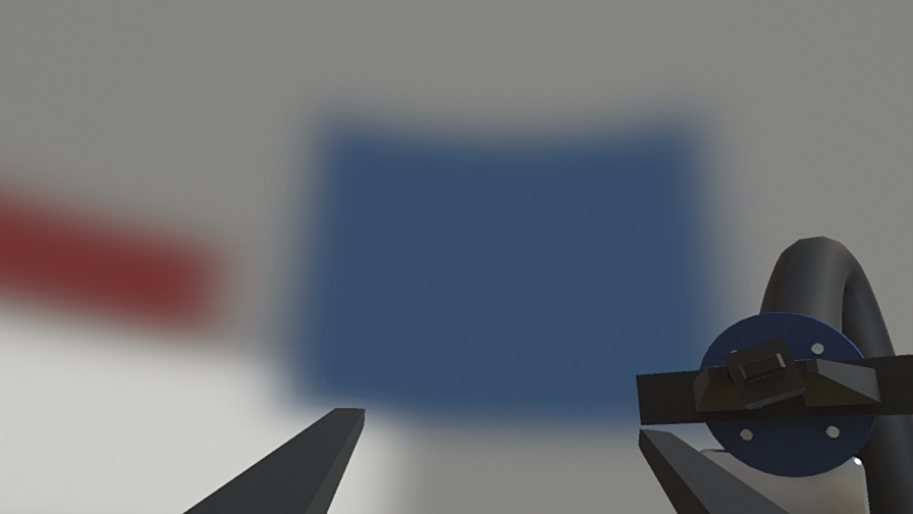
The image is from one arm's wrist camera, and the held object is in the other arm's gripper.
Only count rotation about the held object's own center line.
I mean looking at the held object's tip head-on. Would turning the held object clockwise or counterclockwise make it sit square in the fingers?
clockwise

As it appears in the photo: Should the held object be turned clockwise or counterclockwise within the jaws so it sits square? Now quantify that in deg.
clockwise, 14 degrees

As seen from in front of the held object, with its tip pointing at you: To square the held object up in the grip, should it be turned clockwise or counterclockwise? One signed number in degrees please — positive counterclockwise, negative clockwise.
-14

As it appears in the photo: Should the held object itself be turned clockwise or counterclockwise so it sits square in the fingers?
clockwise
